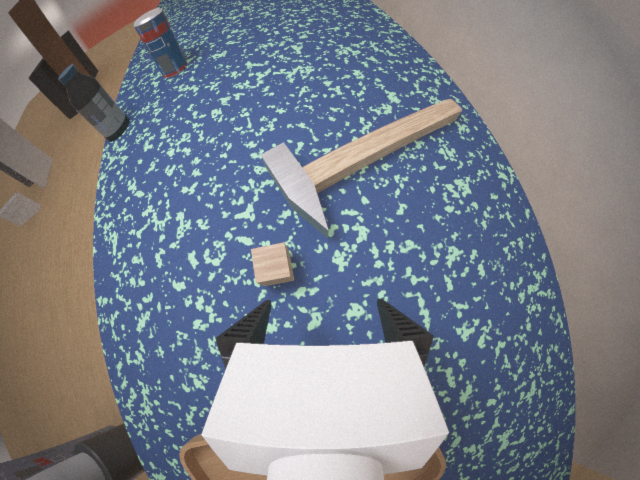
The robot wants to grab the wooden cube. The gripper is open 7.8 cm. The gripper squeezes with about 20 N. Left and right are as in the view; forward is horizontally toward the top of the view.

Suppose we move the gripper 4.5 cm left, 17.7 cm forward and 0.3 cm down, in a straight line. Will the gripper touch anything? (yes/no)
no
